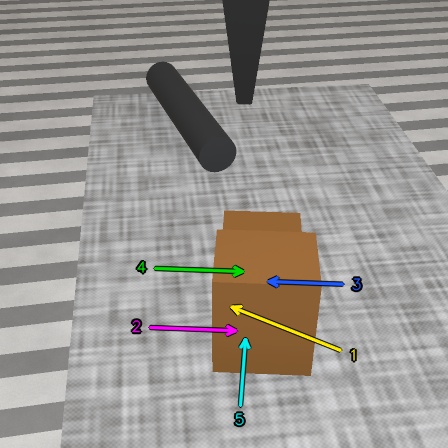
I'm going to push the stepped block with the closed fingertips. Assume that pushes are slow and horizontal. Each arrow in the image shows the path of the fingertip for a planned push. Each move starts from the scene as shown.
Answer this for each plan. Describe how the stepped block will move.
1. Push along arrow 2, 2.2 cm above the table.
It slides, and turns counterclockwise by about 10° (seen from above).
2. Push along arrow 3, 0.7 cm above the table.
It slides, and turns counterclockwise by about 20° (seen from above).
